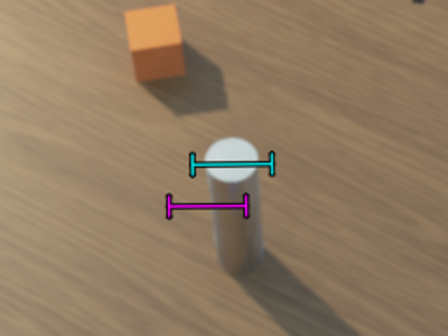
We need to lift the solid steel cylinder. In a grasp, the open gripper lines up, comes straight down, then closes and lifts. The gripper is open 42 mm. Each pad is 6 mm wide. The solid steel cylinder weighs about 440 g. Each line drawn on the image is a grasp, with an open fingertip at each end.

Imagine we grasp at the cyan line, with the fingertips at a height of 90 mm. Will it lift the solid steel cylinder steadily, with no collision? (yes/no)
yes
